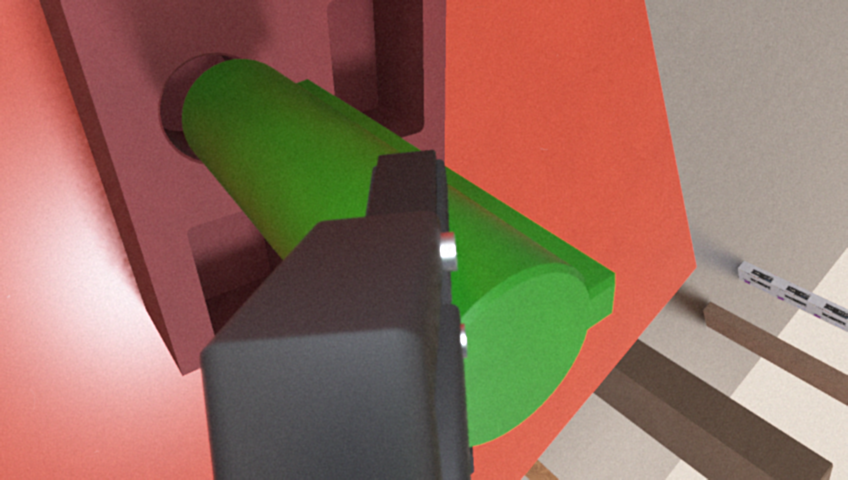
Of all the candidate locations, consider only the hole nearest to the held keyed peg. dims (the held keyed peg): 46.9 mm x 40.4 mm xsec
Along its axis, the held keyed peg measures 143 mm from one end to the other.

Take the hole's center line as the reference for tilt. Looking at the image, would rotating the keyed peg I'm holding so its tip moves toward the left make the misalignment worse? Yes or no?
No

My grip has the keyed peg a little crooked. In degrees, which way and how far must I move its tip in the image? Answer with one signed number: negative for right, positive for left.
2.8°

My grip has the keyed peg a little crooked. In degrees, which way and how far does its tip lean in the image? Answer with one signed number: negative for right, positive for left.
-2.8°

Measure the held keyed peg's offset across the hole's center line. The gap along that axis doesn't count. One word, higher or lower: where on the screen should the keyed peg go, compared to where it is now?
lower

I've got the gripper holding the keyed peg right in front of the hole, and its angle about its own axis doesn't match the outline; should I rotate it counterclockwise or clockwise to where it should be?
Rotate it 8.1° clockwise.

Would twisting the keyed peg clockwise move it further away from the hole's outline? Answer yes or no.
No

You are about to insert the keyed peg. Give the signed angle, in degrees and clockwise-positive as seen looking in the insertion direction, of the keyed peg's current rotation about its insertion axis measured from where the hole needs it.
-8.1°
